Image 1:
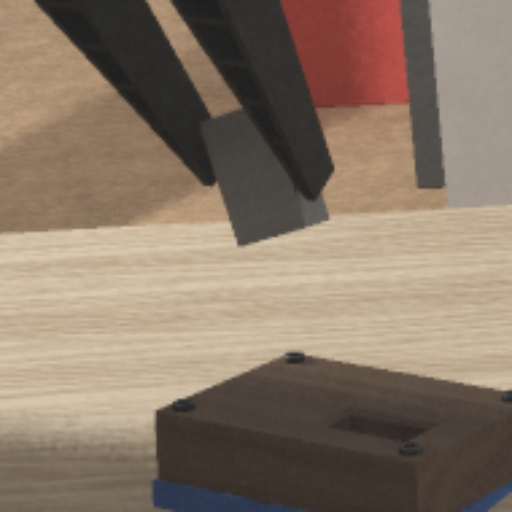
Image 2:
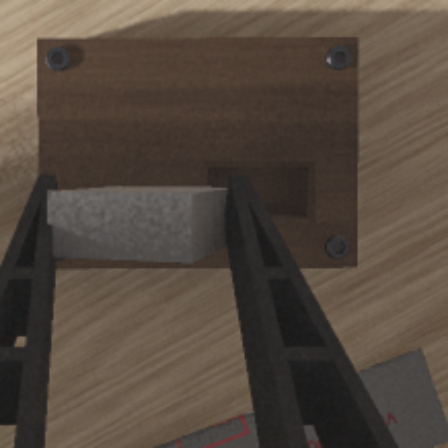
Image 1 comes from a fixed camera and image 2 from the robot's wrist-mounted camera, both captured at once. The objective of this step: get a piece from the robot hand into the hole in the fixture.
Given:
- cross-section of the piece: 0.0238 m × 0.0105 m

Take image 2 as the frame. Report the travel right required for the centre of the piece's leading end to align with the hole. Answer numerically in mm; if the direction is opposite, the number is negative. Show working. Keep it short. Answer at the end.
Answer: Leading end at [174, 213], hole at [258, 192]
Gap along the axis ≈ 49.1 mm
Pushed straight in, it lands at [157, 200]
Its miss has a component of 101.0 px left
Scale that way ≈ 3.8 px/mm
Offset = 101.0 / 3.8 = 26.6 mm
Answer: +26.6
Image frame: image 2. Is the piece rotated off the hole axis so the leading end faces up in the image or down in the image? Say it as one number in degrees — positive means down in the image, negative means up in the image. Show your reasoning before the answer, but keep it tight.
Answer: Leading end at [174, 213]
30 mm back along its center line: [126, 224]
If it were straight, that would be at [191, 226]
The difference has a component of 1.6 px up in the image
At about 6.26 px/mm, that's 1.6 / 6.26 = 0.3 mm
Its back end leans asin(0.3 / 30) = 1° that way, so its leading end points down in the image
Answer: +1
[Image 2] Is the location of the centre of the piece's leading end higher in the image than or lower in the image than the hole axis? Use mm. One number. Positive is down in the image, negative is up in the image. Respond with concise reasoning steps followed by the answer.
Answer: Leading end at [174, 213], hole at [258, 192]
Gap along the axis ≈ 49.1 mm
Pushed straight in, it lands at [157, 200]
Its miss has a component of 7.5 px down in the image
Scale that way ≈ 3.81 px/mm
Offset = 7.5 / 3.81 = 2.0 mm
Answer: +2.0
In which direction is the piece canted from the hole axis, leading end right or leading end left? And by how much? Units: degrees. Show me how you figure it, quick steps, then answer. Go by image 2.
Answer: Leading end at [174, 213]
30 mm back along its center line: [126, 224]
If it were straight, that would be at [191, 226]
The difference has a component of 64.9 px left
At about 6.25 px/mm, that's 64.9 / 6.25 = 10.4 mm
Its back end leans asin(10.4 / 30) = 20° that way, so its leading end points right
Answer: Right, 20 degrees
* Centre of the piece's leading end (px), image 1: [284, 233]
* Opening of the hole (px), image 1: [376, 424]
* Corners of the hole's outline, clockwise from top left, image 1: [320, 423], [349, 409], [432, 424], [404, 439]
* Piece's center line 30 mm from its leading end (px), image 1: [249, 124]
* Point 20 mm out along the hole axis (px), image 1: [374, 351]
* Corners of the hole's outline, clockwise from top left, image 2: [208, 167], [309, 167], [309, 217], [208, 218]
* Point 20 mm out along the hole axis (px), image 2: [275, 196]
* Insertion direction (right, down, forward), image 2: [0.00, -0.04, 1.00]
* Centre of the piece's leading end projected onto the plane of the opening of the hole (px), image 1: [290, 410]
